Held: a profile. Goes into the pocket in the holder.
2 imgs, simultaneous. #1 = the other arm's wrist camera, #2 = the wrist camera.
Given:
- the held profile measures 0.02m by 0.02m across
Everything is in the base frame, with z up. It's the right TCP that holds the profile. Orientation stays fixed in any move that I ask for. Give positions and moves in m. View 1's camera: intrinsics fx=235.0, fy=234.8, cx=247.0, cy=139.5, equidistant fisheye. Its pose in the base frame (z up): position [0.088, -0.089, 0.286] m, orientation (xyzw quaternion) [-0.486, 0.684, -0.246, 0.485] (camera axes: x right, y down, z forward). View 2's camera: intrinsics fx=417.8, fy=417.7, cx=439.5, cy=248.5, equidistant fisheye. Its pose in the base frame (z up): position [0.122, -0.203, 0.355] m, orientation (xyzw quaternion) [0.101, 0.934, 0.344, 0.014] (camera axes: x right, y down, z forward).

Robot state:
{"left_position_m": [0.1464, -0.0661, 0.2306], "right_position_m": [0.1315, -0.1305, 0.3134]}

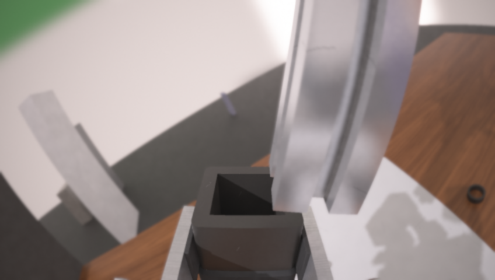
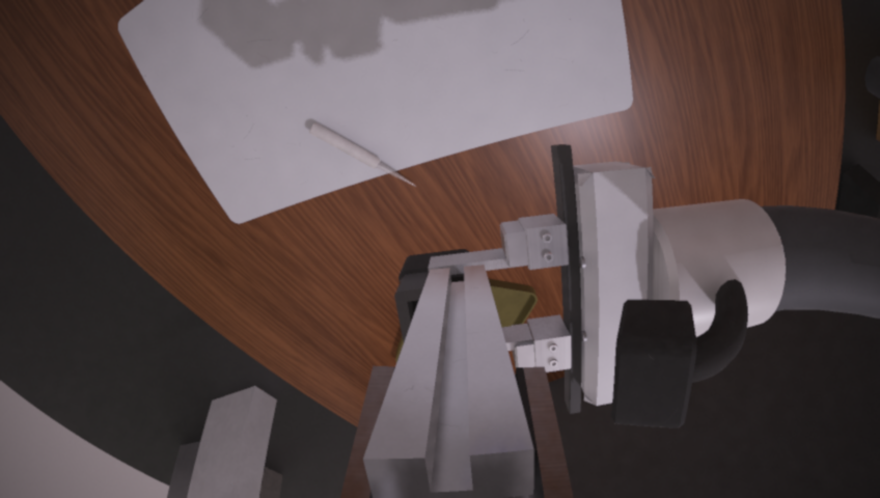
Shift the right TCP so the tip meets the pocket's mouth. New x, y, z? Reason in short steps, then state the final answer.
Now at [0.1315, -0.1305, 0.3134]
Move by [0.0124, 0.0180, -0.0032]
x: 0.1315 + 0.0124 = 0.1439
y: -0.1305 + 0.0180 = -0.1125
z: 0.3134 - 0.0032 = 0.3102
Answer: [0.1439, -0.1125, 0.3102]
